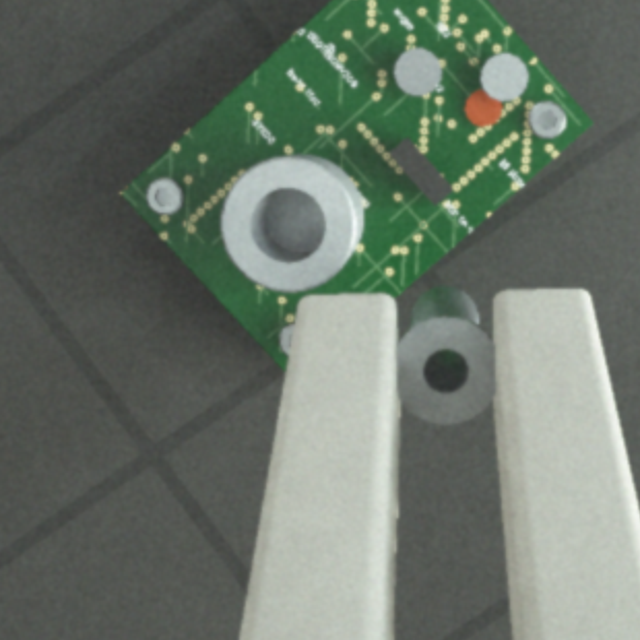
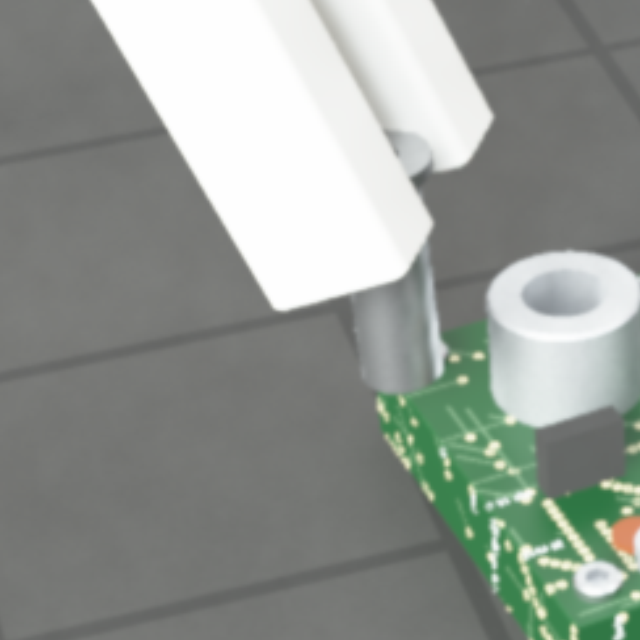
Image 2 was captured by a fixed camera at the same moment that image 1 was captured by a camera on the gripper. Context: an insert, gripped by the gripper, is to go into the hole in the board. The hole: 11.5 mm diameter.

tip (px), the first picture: (444, 319)
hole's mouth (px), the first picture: (288, 225)
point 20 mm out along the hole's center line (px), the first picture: (266, 239)
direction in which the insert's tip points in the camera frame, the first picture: [-0.02, -0.15, 0.99]
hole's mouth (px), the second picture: (564, 293)
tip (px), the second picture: (402, 370)
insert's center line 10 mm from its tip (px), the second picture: (393, 304)
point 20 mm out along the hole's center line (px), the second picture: (558, 163)
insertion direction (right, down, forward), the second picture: [-0.01, 0.84, 0.54]
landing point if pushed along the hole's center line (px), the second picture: (403, 380)
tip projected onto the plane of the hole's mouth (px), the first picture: (444, 317)
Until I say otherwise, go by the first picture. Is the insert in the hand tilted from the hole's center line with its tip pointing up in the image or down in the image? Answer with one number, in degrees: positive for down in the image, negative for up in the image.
-2
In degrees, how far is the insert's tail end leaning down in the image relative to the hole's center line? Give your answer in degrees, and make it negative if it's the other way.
2
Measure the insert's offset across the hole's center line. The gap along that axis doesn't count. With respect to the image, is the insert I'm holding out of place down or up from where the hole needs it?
down
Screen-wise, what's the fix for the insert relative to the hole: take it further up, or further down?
Take it further up on the screen.
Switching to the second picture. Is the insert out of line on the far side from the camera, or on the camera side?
On the camera side, 17.3 mm.
